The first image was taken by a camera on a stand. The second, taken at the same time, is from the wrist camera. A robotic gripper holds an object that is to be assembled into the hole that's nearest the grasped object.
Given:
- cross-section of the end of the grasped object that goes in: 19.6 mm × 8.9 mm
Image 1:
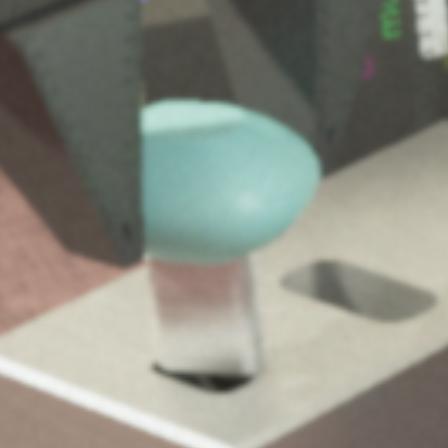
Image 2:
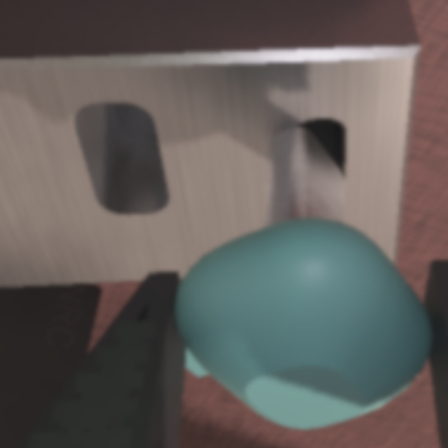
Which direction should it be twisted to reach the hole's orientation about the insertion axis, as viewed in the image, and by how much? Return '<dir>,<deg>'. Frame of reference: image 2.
clockwise,28
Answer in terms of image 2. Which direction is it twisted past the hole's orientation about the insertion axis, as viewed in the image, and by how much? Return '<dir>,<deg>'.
counterclockwise,28
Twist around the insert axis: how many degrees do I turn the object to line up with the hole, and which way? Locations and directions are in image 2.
28°, clockwise
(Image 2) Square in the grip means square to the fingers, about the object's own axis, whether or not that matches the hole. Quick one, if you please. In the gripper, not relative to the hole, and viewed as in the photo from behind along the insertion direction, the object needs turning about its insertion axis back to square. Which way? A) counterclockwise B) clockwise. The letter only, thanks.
B
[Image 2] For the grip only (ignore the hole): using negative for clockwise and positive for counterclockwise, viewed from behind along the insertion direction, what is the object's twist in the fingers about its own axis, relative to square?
28°
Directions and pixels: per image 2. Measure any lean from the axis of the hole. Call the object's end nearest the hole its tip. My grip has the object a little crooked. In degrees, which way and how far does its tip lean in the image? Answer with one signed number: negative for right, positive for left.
-2°
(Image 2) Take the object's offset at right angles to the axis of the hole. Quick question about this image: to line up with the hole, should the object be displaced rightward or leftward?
It should be displaced rightward.
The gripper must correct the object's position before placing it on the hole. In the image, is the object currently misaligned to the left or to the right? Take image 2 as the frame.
To the left
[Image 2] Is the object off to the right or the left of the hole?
It's off to the left.
